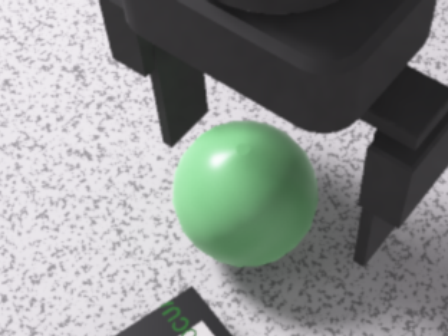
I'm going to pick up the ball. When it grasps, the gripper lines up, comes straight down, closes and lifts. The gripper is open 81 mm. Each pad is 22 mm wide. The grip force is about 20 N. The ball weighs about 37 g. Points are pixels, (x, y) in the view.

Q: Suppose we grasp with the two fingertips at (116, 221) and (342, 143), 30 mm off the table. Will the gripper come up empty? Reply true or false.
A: false
